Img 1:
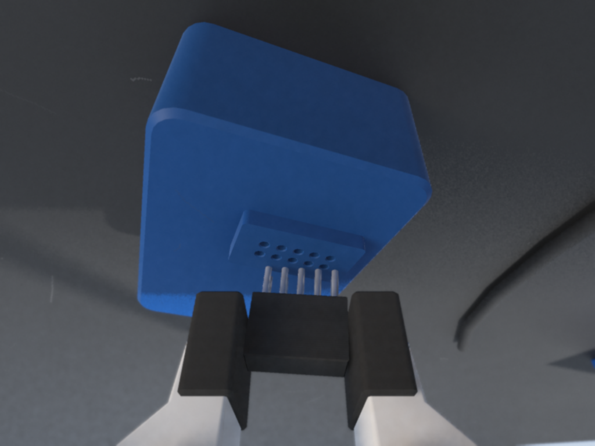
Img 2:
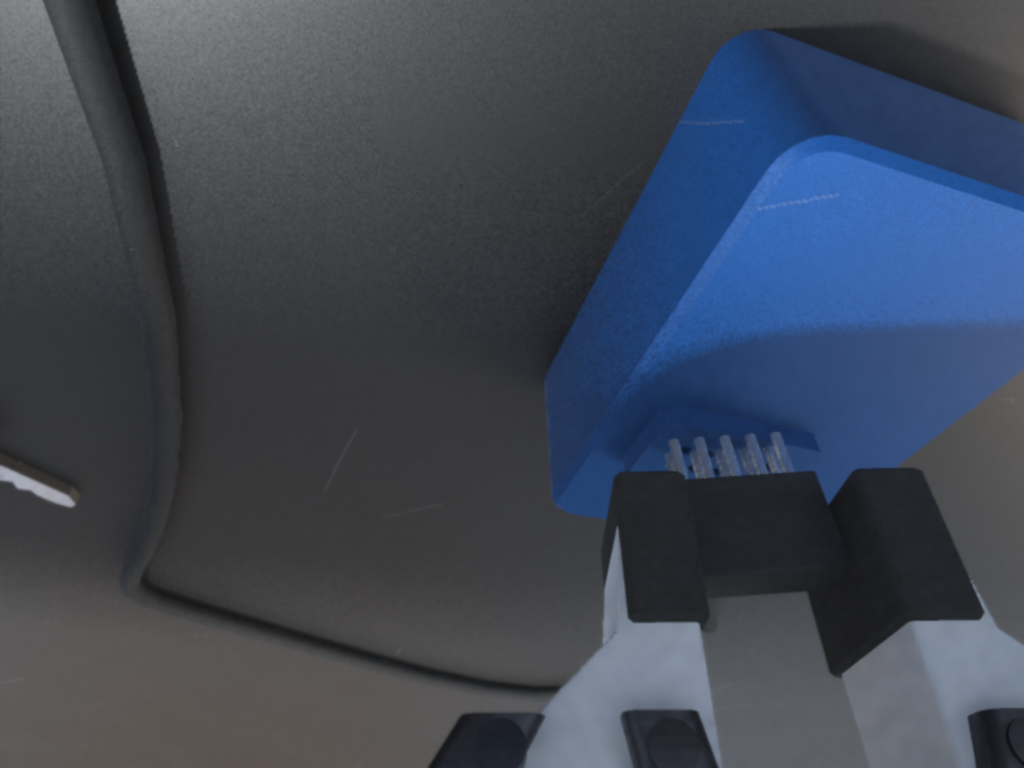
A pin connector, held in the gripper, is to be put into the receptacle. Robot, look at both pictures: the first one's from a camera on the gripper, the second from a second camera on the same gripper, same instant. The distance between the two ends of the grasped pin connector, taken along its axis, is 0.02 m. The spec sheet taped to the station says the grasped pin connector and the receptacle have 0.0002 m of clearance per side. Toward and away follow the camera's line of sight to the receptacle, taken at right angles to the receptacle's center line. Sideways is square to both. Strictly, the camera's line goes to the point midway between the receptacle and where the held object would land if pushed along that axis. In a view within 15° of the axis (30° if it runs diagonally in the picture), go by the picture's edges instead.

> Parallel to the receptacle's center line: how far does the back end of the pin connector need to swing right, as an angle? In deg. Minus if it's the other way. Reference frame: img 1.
3

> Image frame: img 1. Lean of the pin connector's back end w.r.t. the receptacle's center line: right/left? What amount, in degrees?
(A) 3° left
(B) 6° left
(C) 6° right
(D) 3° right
A

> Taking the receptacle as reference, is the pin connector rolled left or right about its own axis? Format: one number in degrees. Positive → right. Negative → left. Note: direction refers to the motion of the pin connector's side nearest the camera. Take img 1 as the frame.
-20

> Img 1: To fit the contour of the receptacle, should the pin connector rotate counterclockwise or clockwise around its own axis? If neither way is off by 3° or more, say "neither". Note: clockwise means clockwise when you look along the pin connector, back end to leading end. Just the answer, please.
Clockwise

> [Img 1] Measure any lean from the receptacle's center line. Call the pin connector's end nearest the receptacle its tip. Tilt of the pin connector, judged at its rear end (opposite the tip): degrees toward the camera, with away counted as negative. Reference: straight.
4°

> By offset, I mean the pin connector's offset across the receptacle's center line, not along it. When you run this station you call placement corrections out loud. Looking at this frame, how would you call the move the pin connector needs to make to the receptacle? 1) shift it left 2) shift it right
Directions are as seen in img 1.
1

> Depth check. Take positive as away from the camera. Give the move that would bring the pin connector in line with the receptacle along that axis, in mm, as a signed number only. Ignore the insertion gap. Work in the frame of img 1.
-6.1

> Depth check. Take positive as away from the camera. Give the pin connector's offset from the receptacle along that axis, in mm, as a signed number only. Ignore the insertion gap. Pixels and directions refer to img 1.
+6.1
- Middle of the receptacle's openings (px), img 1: (295, 256)
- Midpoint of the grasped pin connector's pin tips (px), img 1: (301, 274)
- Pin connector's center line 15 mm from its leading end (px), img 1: (297, 341)
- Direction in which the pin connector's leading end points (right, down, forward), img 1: [0.06, -0.75, 0.66]
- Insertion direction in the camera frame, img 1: [0.02, -0.79, 0.61]
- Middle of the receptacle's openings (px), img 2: (721, 466)
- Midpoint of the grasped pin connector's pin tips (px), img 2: (721, 444)
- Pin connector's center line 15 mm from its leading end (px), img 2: (752, 545)
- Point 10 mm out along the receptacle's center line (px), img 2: (737, 526)
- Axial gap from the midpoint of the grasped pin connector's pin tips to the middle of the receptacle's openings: 0.6 mm
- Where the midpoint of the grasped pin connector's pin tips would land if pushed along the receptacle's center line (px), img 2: (720, 441)
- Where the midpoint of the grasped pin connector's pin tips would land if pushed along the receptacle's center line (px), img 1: (301, 272)
